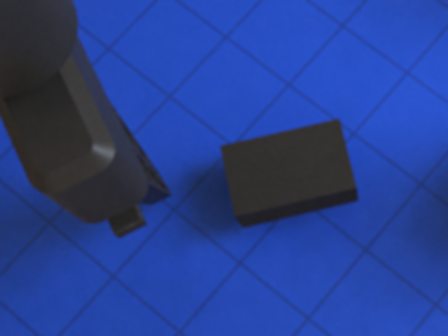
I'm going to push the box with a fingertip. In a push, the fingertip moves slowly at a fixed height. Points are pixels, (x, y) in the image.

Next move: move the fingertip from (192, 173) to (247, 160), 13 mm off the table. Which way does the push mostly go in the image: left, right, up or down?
right

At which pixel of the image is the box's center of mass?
(290, 173)

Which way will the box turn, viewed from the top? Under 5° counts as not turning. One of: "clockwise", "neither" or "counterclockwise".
clockwise
